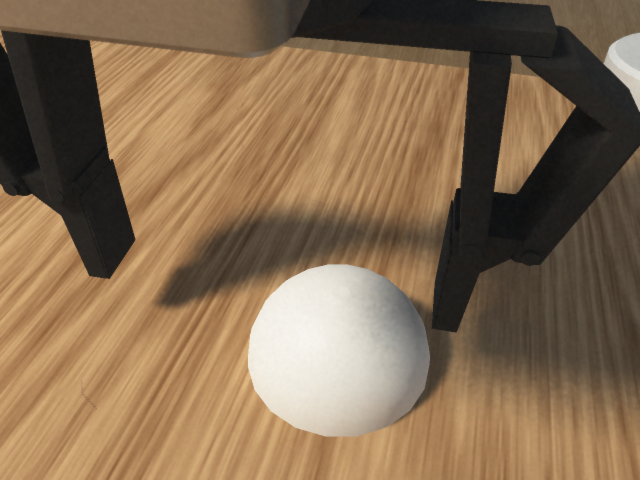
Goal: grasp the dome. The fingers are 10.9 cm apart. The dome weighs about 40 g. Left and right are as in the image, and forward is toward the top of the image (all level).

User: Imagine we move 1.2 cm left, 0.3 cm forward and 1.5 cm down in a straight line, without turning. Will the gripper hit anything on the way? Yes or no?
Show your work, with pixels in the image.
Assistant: Path of the gripper's tip: (272, 280) to (240, 305)
Height above the table: 2.4 cm to 0.9 cm
After 0.7 cm, a finger hits the dome at (416, 328).
Answer: Yes
